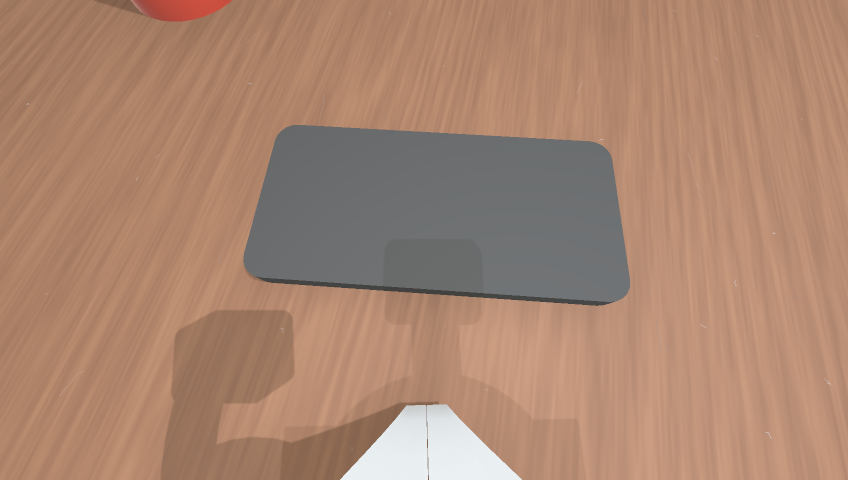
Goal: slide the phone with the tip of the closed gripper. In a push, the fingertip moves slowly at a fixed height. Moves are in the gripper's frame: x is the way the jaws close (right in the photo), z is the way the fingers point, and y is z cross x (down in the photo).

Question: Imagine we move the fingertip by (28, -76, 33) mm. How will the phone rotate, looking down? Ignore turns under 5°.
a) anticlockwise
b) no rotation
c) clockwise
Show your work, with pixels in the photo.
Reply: The push goes from (426, 410) to (485, 196).
In the photo, it goes mostly up.
The center of mass is at (437, 208).
The push's line passes right of the center of mass.
Pushing up, right of the center of mass, turns it counterclockwise.
Answer: a
